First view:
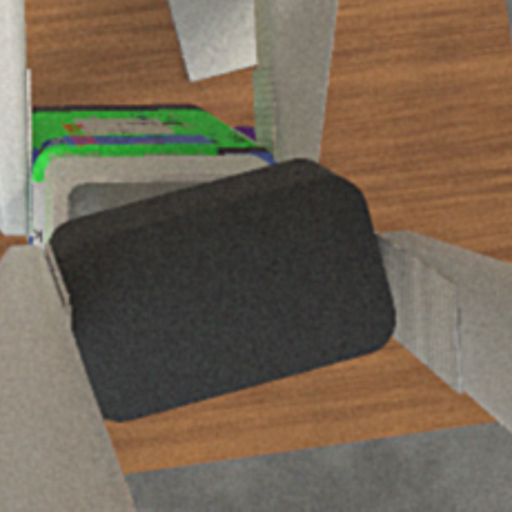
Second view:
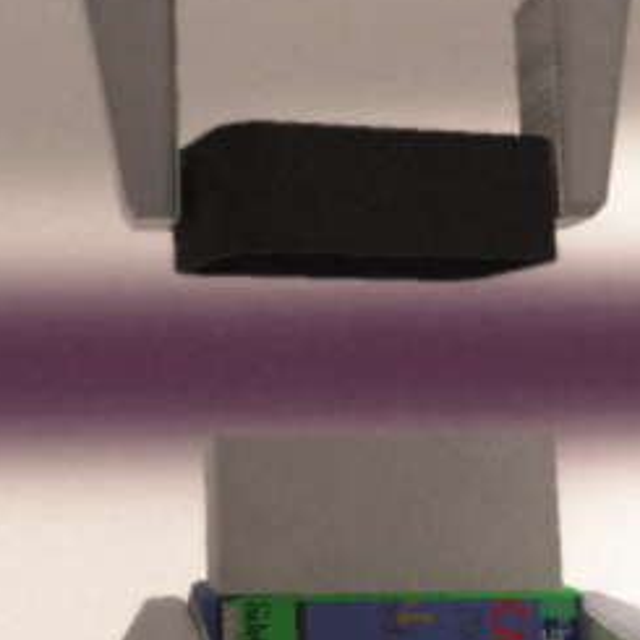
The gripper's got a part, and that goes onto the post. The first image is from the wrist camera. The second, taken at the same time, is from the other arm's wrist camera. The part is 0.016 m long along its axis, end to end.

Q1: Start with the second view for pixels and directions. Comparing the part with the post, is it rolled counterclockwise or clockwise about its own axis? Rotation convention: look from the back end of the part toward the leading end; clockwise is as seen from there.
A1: Counterclockwise

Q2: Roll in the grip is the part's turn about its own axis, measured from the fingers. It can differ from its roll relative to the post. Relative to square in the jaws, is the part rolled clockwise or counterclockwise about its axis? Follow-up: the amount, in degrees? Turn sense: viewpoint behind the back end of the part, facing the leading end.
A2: Counterclockwise, 13 degrees

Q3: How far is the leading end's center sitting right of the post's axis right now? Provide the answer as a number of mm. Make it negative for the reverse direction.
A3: -0.4
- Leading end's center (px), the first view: [203, 270]
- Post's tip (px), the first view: [174, 237]
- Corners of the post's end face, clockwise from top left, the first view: [52, 175], [294, 172], [296, 299], [54, 303]
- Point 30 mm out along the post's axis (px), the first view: [211, 283]
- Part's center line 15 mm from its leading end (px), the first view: [224, 296]
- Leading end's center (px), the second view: [362, 267]
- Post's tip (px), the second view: [371, 435]
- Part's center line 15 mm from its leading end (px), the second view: [357, 156]
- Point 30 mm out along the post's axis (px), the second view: [362, 208]
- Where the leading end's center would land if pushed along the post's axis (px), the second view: [368, 435]
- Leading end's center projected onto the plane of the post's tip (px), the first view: [177, 237]
